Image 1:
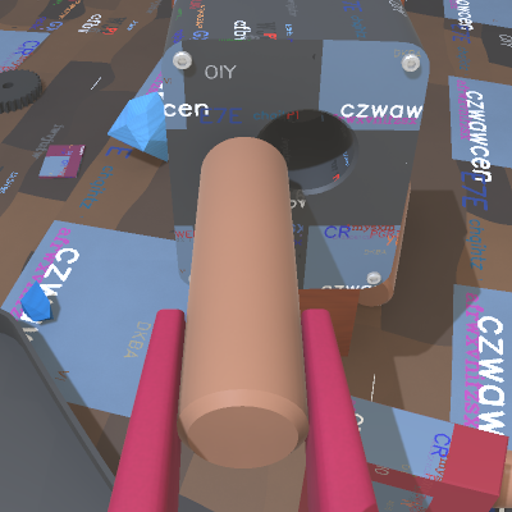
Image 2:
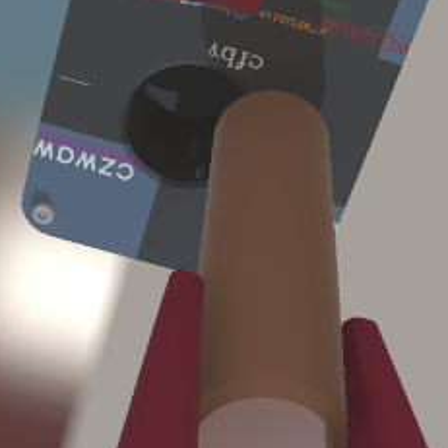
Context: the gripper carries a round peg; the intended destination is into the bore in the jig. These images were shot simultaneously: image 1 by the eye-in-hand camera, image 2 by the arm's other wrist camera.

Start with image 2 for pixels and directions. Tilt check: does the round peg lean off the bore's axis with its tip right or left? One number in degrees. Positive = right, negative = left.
+1.0

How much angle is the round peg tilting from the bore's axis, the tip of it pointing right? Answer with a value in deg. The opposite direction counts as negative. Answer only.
+1.0

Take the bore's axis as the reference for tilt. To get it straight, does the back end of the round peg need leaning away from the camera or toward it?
Toward the camera

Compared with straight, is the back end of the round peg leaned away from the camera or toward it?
Away from the camera

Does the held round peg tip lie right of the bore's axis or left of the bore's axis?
right

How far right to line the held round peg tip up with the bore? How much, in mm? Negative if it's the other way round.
-17.3
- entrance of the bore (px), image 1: (306, 154)
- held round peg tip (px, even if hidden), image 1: (244, 170)
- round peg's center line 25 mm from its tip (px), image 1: (244, 226)
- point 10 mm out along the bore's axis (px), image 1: (308, 176)
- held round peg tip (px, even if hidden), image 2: (271, 136)
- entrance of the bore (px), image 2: (188, 126)
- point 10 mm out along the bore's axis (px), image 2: (185, 147)
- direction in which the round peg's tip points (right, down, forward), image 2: [0.02, -0.56, 0.82]
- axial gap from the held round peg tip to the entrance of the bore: 2.2 mm
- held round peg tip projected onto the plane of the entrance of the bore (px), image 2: (271, 132)
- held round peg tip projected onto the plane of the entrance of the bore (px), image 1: (244, 165)

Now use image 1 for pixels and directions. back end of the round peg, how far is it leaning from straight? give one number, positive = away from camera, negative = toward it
-5.2°

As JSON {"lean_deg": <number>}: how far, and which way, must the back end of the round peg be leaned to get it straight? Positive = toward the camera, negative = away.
{"lean_deg": -5.2}
